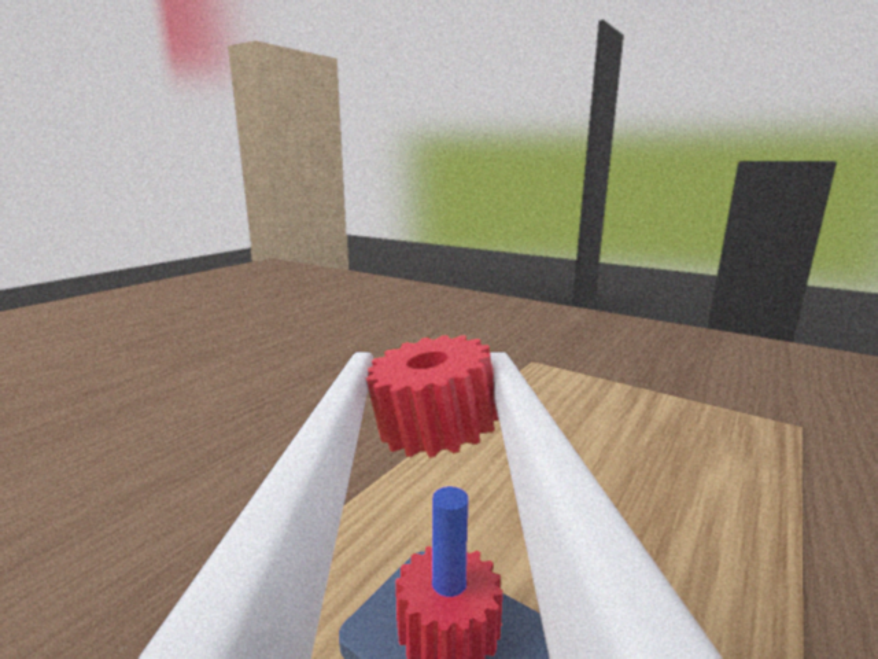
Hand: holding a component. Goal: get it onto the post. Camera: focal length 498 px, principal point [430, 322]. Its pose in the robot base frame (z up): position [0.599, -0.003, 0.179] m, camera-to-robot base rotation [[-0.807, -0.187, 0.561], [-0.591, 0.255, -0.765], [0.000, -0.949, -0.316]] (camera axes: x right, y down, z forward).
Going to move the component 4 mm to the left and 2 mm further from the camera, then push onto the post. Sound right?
Not yet. That move goes the wrong way. Swing the component's top 11° to the right, pivoting on its lower end. Move the component 4 mm to the right and 2 mm further from the camera. Then guide it straight on.
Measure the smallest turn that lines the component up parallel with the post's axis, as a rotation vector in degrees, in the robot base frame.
[7, -8, 0]
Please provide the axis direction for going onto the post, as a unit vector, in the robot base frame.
[0.00, 0.00, -1.00]
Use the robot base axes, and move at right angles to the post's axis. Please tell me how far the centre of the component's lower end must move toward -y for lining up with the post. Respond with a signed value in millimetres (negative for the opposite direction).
+4
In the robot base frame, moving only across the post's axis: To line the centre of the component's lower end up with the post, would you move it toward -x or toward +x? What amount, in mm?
-x, 2 mm
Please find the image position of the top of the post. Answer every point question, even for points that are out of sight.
[450, 497]
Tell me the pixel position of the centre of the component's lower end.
[439, 421]
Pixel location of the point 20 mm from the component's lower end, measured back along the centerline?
[428, 365]
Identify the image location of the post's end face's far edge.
[450, 486]
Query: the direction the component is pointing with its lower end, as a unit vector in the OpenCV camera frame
[0.18, 0.93, 0.32]
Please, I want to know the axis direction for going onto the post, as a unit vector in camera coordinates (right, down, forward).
[0.00, 0.95, 0.32]
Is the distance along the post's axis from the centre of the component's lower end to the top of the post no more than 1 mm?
no
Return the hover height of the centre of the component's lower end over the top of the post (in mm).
30 mm
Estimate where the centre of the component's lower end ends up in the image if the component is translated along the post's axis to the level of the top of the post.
[439, 500]
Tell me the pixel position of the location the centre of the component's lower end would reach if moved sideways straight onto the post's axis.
[451, 418]
